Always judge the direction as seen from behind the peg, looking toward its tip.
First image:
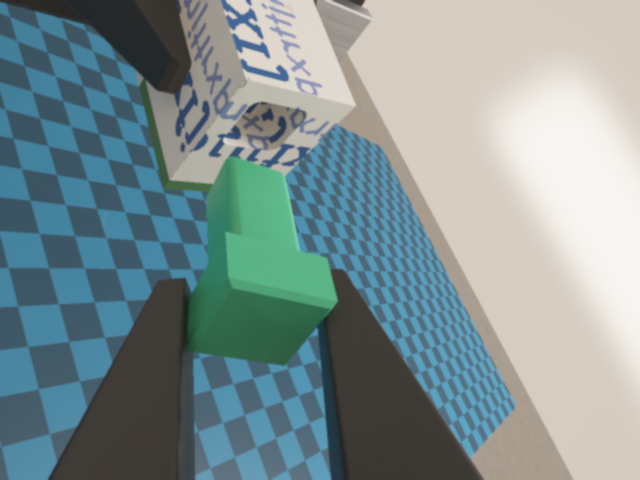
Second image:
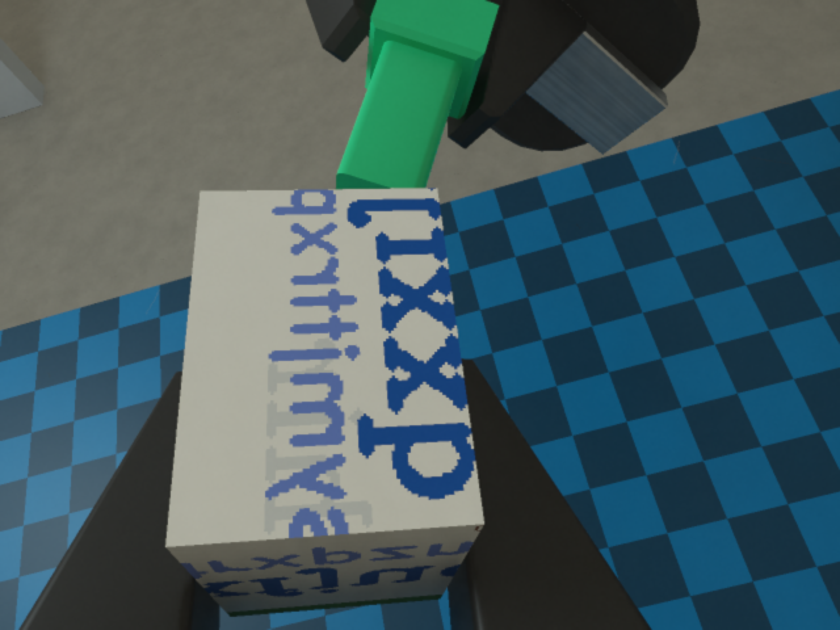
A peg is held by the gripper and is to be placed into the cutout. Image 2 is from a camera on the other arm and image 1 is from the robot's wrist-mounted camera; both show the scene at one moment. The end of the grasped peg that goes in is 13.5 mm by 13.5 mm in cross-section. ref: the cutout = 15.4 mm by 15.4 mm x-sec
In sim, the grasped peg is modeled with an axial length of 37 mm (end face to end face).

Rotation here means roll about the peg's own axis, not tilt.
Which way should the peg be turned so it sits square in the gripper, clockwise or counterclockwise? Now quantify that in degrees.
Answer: 26° counterclockwise
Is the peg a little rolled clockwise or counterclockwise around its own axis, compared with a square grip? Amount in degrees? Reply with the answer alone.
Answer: 26° clockwise
